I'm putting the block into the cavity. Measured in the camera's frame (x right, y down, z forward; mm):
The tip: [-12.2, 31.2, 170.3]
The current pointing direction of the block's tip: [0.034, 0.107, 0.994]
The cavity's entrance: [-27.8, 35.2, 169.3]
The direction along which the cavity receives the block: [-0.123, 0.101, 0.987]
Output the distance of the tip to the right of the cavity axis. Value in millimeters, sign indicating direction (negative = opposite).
15.5
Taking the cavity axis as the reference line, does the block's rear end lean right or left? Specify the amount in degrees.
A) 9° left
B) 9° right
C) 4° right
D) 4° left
A
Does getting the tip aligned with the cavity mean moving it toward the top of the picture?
No
